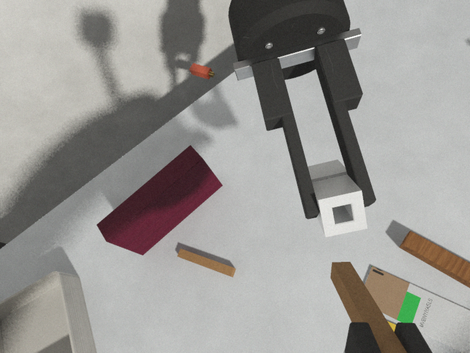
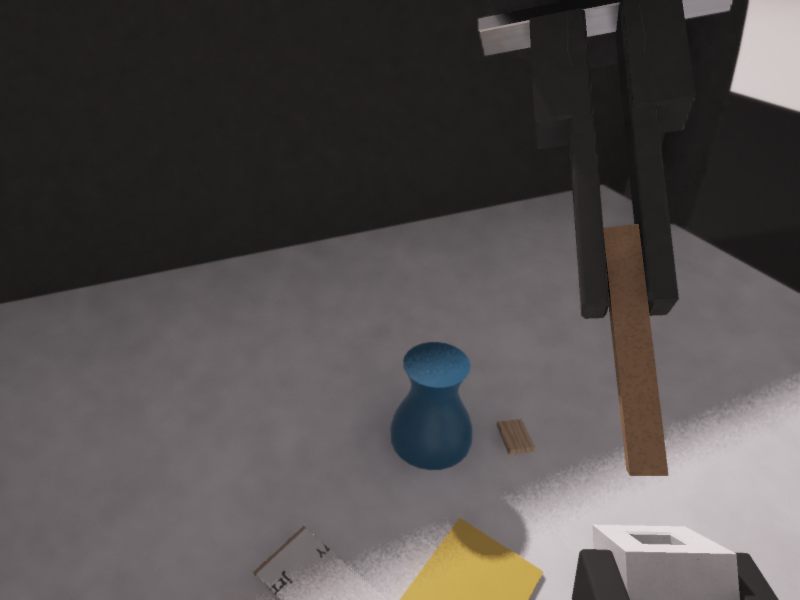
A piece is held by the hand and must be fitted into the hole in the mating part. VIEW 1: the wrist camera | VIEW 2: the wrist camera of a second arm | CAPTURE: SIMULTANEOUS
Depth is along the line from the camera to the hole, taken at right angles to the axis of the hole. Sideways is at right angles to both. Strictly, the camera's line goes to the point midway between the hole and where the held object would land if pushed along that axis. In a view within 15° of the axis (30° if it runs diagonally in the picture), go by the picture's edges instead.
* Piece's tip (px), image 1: [340, 269]
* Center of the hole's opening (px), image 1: [343, 214]
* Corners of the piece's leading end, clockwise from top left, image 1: [331, 262], [350, 261], [348, 277], [330, 277]
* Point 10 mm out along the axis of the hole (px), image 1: [348, 222]
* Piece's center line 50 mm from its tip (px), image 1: [378, 340]
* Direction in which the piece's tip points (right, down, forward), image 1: [-0.01, -0.31, 0.95]
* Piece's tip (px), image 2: [646, 472]
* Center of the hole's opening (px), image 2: [657, 537]
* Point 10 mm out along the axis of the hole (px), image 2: [655, 495]
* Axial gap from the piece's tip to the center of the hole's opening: 11.3 mm
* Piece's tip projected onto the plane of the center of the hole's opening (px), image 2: [649, 513]
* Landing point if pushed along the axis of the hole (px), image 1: [335, 258]
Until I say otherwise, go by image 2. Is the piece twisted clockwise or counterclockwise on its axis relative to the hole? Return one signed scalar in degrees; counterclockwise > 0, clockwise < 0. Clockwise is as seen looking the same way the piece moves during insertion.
-14.5
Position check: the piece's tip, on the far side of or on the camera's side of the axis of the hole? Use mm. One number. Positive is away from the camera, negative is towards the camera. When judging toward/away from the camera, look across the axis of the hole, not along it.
28.9
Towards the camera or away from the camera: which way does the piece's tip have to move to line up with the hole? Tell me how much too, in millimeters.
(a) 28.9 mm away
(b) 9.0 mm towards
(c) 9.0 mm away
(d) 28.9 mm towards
d
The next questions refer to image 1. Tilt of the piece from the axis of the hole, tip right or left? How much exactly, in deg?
Left, 3.1 degrees
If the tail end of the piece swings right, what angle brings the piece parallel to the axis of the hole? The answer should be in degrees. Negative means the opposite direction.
-3.1
